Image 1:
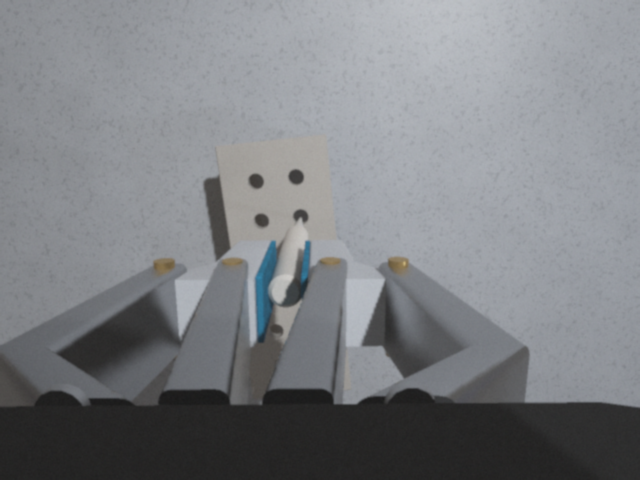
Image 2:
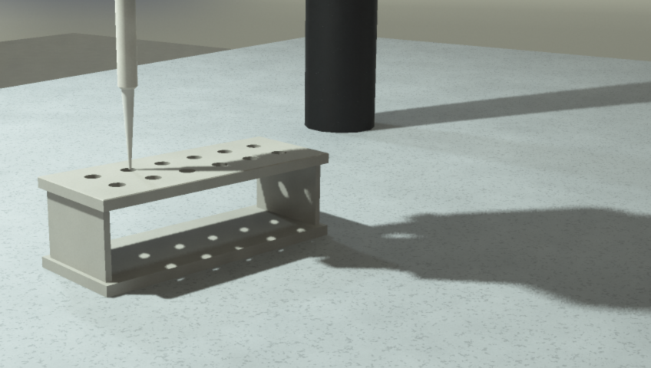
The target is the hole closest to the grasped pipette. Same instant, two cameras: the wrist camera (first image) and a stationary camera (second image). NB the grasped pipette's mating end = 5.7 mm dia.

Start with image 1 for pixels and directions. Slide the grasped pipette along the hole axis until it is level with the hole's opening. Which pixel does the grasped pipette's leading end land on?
(300, 218)

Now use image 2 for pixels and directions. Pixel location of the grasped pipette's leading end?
(130, 169)

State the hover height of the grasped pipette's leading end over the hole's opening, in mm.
0.2 mm

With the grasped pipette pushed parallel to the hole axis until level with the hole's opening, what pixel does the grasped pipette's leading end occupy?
(130, 169)

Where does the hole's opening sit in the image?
(128, 169)

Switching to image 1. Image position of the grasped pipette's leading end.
(300, 218)

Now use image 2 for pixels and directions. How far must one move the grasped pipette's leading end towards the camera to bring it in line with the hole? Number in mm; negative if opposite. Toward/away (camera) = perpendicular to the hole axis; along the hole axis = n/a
0.3

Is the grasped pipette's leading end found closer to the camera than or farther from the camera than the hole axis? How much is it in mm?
farther, 0.3 mm

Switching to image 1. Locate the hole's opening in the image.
(300, 217)

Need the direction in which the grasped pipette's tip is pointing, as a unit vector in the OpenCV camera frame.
[0.00, -0.23, 0.97]

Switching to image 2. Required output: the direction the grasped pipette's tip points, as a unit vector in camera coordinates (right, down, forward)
[-0.02, 0.97, 0.25]

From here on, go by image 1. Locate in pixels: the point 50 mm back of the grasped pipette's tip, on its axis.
(295, 244)

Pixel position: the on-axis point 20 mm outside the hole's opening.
(298, 225)

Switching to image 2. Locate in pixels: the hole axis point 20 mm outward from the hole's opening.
(127, 125)
